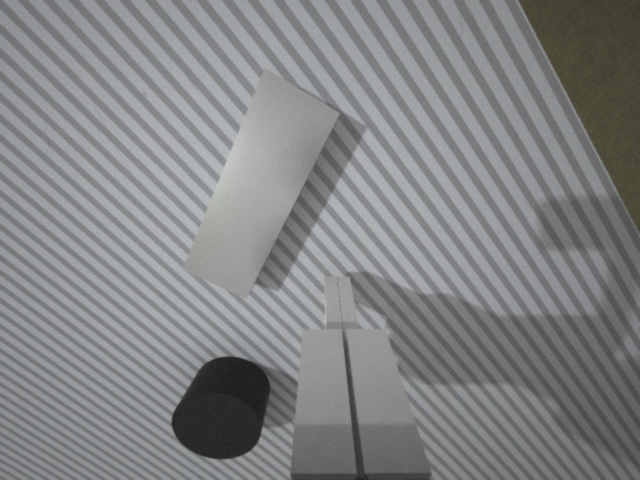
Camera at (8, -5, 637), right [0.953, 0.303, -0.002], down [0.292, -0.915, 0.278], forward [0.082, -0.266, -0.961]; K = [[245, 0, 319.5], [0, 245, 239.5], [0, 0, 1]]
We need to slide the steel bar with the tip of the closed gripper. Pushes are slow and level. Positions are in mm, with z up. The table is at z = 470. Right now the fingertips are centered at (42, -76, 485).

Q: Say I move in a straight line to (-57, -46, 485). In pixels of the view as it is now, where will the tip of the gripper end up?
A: (200, 202)

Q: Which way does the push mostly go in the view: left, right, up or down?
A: left

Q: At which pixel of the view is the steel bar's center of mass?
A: (258, 196)

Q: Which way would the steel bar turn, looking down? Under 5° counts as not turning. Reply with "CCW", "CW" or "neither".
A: CW

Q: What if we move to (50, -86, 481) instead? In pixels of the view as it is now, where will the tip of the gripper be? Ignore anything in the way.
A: (342, 300)

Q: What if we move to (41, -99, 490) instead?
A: (325, 318)

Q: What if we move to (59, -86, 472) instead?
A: (352, 297)

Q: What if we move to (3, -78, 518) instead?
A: (271, 298)
